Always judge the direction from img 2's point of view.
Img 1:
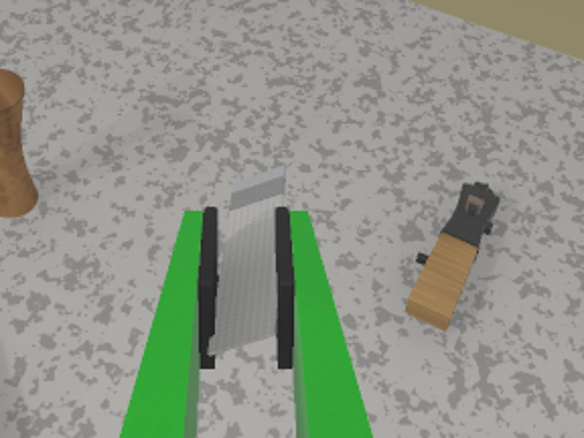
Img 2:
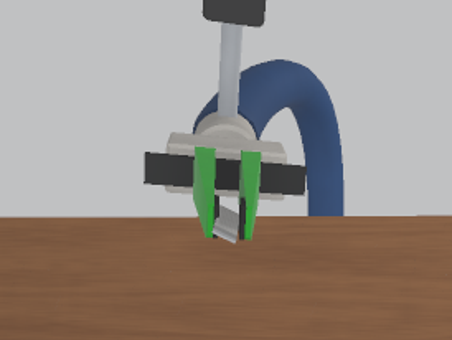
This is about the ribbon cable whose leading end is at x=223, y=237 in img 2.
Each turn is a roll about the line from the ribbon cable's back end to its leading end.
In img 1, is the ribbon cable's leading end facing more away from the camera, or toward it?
away
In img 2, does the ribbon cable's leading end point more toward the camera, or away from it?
toward
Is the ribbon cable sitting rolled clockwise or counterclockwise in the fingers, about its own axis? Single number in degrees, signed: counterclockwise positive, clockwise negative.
-23
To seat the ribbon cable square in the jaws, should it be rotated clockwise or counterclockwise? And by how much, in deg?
counterclockwise, 23°
